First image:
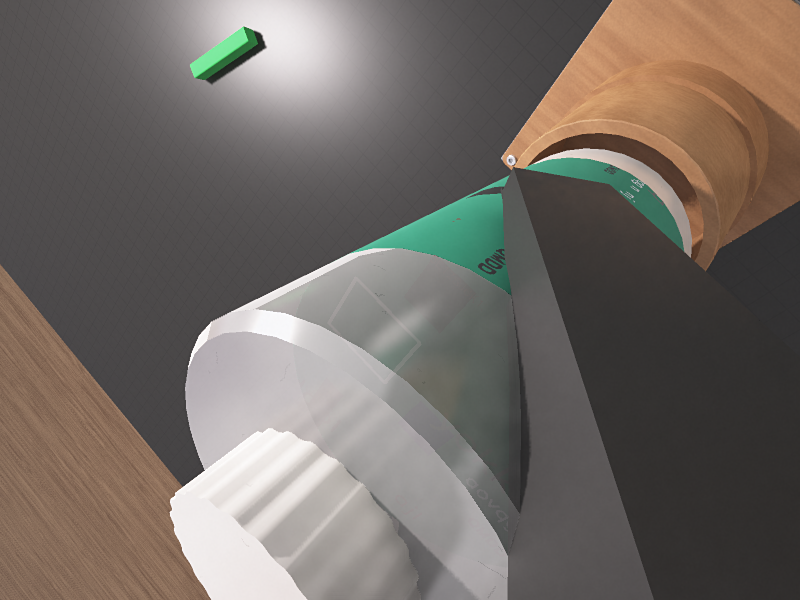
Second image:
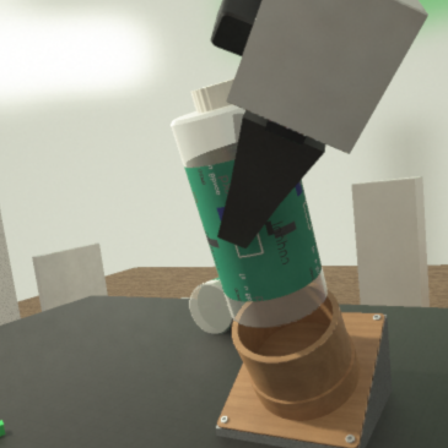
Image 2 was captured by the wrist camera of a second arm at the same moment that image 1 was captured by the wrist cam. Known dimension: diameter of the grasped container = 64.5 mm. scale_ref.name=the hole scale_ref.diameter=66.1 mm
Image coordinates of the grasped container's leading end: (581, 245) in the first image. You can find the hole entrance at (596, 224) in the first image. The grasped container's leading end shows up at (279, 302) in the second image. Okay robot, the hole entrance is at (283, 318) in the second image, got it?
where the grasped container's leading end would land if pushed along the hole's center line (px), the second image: (285, 318)
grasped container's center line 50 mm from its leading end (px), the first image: (528, 303)
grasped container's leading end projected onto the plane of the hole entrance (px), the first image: (598, 225)
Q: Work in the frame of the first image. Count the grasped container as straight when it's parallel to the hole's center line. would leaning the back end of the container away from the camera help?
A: yes
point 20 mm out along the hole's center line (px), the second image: (275, 297)
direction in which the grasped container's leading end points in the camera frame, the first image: [0.57, -0.39, 0.73]
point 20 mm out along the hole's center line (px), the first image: (572, 252)
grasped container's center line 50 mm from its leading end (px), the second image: (259, 232)
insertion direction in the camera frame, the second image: [0.33, 0.76, 0.56]
